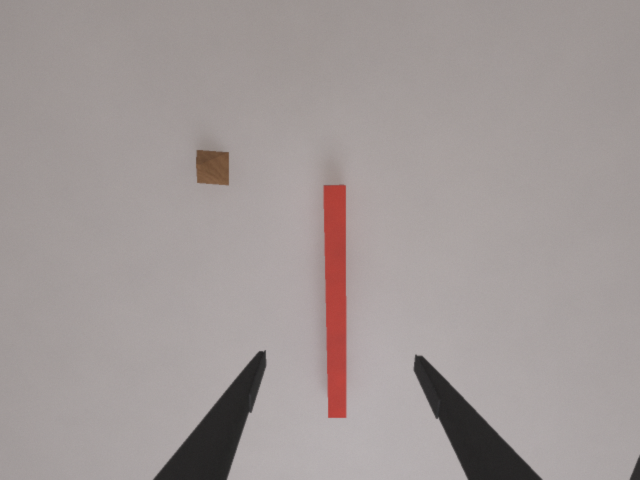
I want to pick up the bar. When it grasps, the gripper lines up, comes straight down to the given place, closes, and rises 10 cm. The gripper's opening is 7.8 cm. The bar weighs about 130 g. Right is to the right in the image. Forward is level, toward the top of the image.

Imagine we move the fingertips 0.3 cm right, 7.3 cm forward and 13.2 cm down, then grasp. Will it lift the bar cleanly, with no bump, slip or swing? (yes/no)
yes

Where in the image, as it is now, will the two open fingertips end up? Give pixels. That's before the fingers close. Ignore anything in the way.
(295, 200) and (378, 201)

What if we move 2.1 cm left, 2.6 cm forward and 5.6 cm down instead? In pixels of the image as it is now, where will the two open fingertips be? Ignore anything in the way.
(252, 274) and (361, 277)

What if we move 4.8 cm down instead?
(280, 313) and (392, 316)

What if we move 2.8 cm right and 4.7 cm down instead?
(321, 315) and (433, 318)

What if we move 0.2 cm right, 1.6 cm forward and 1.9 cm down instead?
(275, 313) and (408, 317)

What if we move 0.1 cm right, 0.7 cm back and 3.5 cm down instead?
(279, 333) and (398, 336)

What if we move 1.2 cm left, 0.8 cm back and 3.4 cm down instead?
(259, 335) and (377, 338)

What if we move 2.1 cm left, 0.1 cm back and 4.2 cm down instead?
(248, 318) and (362, 321)
